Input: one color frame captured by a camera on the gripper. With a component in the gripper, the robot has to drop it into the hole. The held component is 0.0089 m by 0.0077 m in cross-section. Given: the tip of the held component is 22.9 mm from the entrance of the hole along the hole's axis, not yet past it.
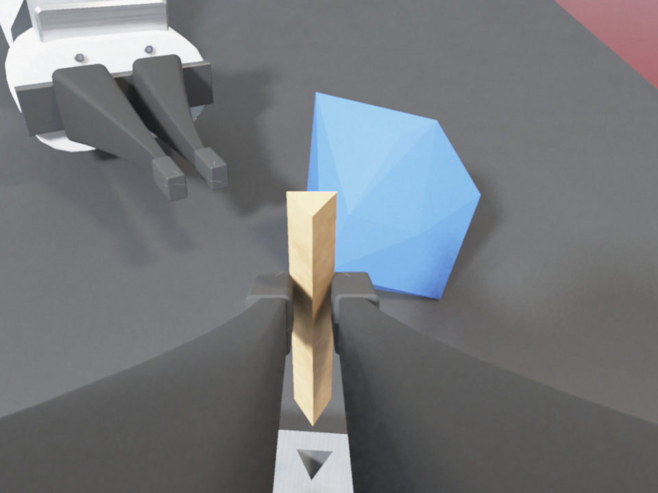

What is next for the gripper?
Turn the component 6 degrees clockwise, as seen from its back end. Then guide it straight in.
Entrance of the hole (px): [313, 460]
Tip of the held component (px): [312, 407]
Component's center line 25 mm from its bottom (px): [312, 334]
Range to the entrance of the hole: 15.4 cm
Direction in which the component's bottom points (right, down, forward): [-0.02, 0.79, 0.61]
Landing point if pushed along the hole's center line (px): [313, 459]
